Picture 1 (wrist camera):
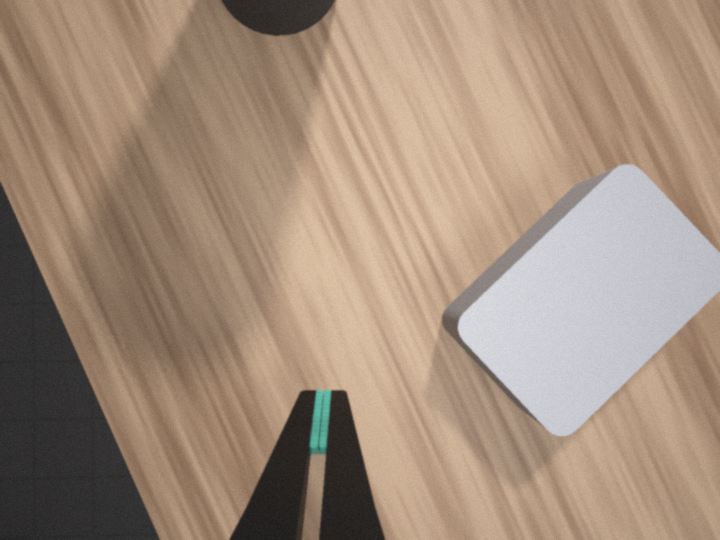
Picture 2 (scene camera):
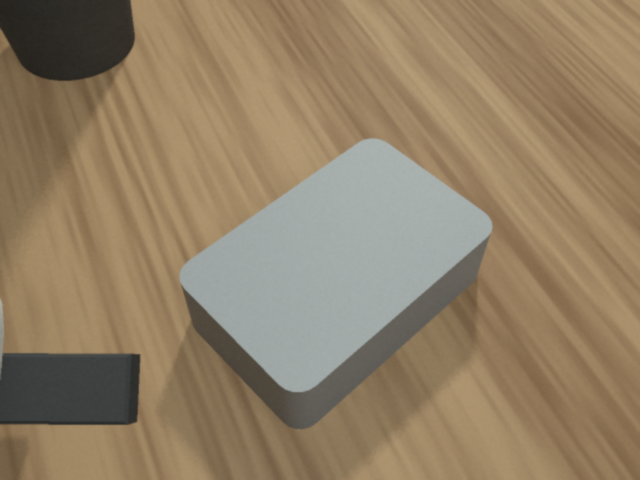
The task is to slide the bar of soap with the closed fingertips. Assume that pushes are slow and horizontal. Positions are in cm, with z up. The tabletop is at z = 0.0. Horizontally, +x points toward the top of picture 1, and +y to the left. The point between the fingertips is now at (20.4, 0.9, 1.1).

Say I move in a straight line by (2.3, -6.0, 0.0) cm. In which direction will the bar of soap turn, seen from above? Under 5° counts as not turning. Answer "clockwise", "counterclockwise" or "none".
none
